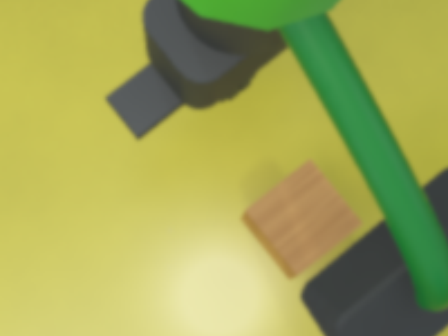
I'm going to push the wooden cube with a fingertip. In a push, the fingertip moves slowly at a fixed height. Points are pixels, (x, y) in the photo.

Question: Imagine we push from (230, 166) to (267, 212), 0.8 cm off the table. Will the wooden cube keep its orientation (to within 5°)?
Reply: No.
